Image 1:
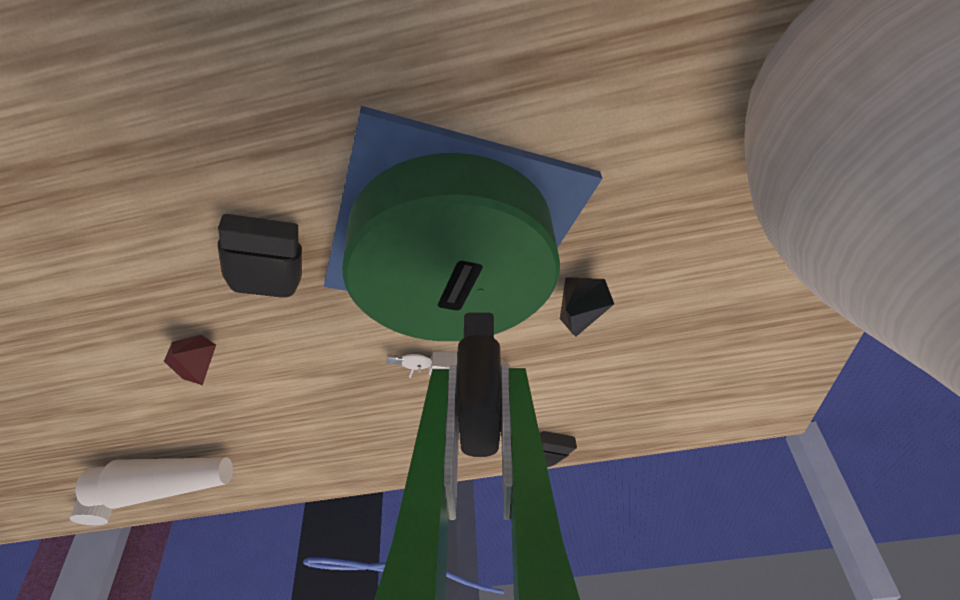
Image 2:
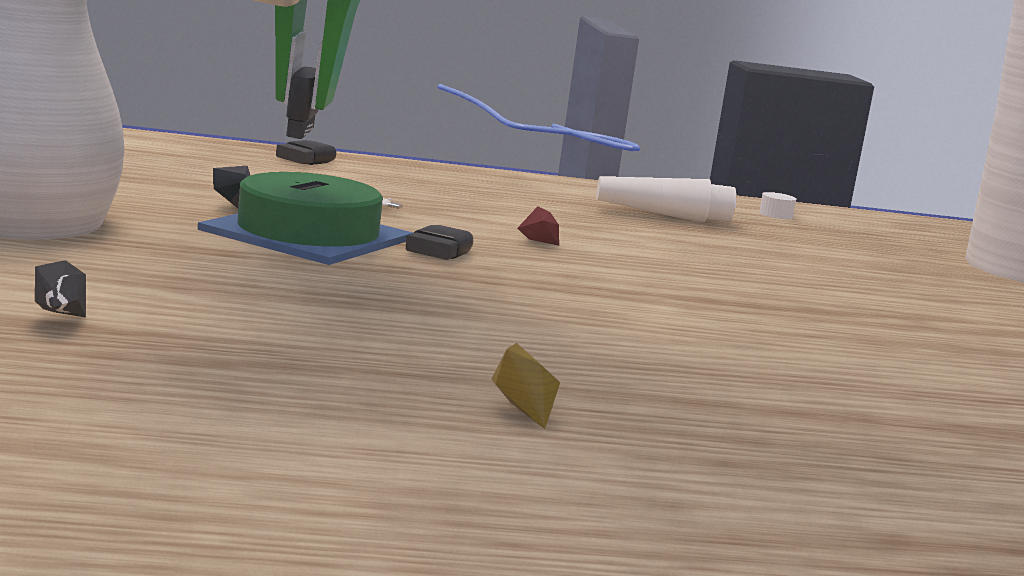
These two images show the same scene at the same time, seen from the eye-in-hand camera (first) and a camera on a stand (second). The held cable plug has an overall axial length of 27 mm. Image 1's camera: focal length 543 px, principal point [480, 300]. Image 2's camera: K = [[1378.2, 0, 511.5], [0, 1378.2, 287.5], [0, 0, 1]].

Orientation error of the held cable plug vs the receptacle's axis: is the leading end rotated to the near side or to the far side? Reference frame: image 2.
far side
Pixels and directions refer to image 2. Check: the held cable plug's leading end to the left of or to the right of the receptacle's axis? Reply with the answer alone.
left
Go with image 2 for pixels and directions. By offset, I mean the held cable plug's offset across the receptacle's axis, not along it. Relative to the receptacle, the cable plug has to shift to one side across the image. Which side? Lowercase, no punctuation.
right
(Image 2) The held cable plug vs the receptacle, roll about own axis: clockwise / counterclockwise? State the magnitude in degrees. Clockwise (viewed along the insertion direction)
counterclockwise, 21 degrees
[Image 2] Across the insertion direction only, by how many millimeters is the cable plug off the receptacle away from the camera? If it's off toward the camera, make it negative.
-6 mm
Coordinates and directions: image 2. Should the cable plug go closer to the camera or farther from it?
Farther
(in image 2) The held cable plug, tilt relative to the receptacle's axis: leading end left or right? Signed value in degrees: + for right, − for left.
-2
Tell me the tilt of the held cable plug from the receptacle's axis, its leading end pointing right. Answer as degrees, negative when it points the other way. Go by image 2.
-2
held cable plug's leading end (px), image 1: [479, 340]
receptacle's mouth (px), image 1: [459, 286]
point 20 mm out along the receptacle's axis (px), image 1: [461, 342]
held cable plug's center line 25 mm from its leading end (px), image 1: [479, 425]
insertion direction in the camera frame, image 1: [-0.06, -0.78, 0.63]
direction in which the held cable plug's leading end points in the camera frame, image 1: [0.00, -0.71, 0.70]
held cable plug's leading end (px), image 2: [300, 132]
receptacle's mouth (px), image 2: [309, 185]
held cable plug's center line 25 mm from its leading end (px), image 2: [307, 76]
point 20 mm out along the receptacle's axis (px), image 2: [313, 141]
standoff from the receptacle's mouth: 25 mm
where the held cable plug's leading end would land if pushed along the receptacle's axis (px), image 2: [295, 186]
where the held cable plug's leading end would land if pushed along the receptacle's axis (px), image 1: [474, 269]
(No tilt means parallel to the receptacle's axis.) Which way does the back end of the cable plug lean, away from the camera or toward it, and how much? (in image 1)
Toward the camera, 5 degrees.
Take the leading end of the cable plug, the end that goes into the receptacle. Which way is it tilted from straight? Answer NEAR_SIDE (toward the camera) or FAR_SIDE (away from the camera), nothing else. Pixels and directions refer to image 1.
FAR_SIDE
